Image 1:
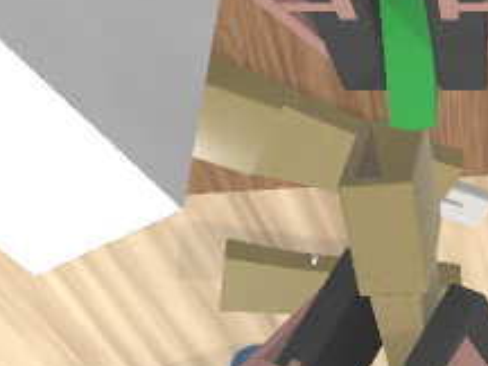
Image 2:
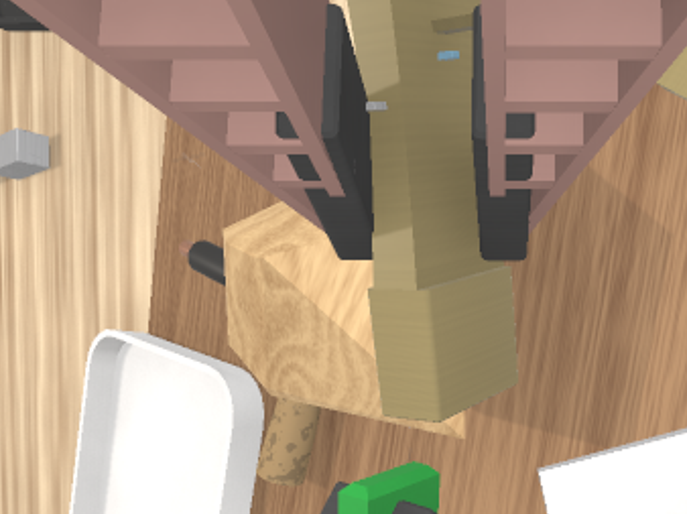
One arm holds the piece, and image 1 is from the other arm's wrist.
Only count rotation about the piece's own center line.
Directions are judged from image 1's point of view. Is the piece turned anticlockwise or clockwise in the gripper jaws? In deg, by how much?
Anticlockwise, 31°

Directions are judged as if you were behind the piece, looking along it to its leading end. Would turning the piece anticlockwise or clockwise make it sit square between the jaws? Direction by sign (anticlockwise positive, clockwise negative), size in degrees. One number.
31

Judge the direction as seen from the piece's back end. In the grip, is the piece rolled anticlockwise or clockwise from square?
Clockwise
